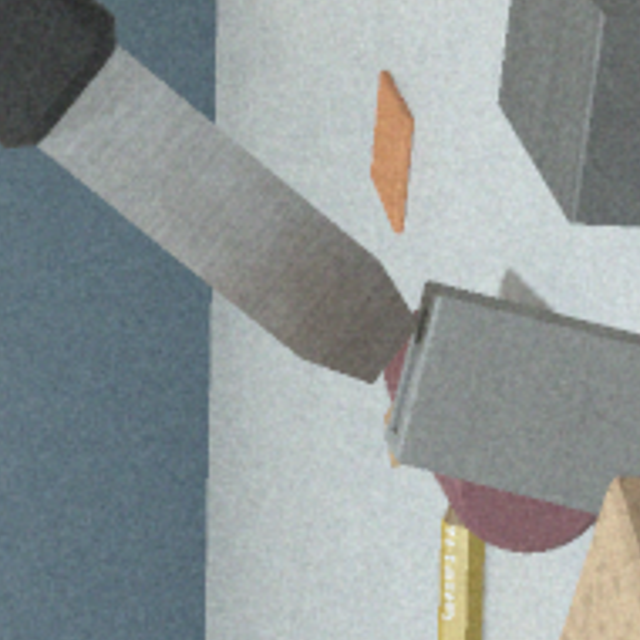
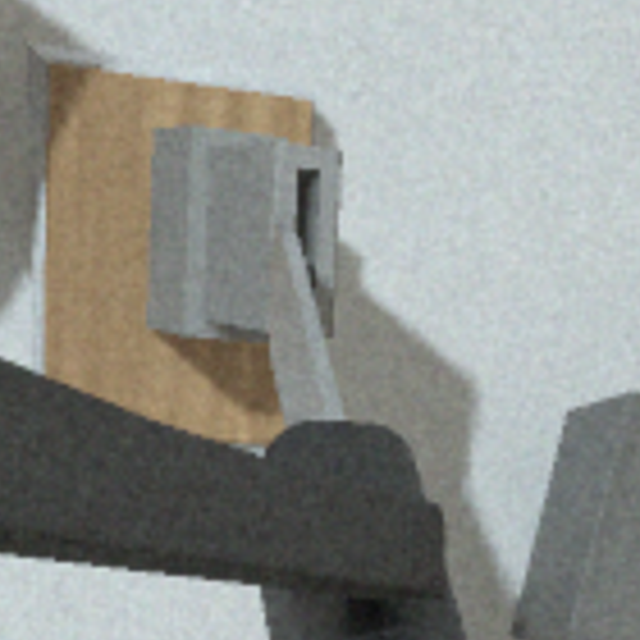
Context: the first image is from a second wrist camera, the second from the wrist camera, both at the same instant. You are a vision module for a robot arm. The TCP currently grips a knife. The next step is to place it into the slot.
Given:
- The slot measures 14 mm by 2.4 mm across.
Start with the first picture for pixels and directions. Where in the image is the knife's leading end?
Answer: (395, 353)
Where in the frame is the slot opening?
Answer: (410, 369)
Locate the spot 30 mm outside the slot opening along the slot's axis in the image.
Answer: (138, 300)
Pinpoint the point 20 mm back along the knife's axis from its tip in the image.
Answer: (252, 237)
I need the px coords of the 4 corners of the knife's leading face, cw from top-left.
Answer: (417, 323), (420, 325), (372, 384), (370, 382)
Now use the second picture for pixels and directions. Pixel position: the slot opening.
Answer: (306, 241)
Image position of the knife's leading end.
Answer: (275, 260)
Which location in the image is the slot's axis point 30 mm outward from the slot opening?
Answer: (401, 247)
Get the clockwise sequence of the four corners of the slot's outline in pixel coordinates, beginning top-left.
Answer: (298, 167), (321, 170), (313, 314), (291, 312)
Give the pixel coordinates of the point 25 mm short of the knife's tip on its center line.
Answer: (304, 385)
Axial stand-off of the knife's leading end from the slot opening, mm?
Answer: 3.0 mm
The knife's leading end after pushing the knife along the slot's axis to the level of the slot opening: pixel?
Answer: (267, 259)
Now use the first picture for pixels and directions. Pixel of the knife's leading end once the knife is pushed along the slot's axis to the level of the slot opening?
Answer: (422, 360)
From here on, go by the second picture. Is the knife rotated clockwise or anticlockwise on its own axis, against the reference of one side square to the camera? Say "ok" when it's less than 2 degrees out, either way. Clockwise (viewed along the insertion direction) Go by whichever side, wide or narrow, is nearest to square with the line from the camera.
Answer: clockwise
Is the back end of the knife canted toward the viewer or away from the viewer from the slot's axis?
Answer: toward
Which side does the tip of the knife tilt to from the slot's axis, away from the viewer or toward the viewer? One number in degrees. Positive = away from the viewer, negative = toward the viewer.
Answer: 8
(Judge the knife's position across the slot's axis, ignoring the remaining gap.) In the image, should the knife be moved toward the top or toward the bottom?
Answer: Top
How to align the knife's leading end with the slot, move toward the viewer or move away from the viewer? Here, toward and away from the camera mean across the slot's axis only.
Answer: away
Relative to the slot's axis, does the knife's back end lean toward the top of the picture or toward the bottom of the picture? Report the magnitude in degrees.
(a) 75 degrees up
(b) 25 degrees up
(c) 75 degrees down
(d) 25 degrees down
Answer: d
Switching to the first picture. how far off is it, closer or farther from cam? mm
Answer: closer, 4.3 mm
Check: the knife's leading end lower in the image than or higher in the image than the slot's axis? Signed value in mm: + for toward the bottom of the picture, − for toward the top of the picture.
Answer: -1.2
